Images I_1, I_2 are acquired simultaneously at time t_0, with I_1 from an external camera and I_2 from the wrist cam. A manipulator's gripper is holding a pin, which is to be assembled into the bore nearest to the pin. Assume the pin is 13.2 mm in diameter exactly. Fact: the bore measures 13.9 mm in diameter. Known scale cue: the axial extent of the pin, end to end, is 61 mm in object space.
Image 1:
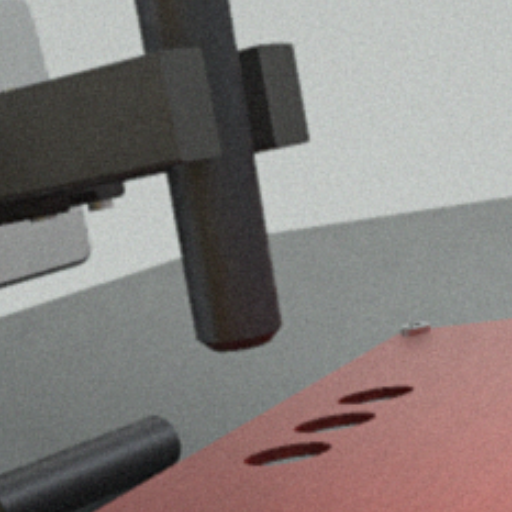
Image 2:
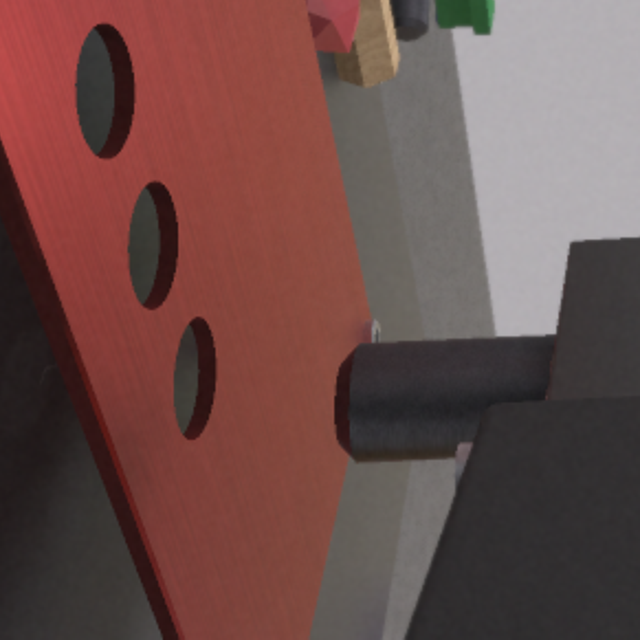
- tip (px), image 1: (241, 344)
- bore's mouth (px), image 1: (287, 453)
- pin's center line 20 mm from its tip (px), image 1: (218, 210)
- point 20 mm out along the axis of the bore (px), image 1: (264, 325)
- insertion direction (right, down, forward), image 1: [0.17, 0.94, 0.30]
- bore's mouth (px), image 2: (195, 377)
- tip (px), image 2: (342, 403)
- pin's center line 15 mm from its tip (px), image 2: (472, 397)
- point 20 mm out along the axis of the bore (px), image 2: (365, 369)
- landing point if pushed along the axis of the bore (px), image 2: (189, 410)
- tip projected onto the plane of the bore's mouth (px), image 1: (262, 458)
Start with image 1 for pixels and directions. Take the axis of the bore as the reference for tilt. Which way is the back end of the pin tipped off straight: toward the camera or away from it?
The back end is tipped toward the camera.
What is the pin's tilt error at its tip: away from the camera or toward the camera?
The tip is off by 3.4° away from the camera.
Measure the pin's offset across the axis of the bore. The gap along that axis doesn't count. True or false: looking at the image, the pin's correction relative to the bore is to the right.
True
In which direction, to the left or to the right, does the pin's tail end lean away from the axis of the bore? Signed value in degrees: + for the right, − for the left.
0.8
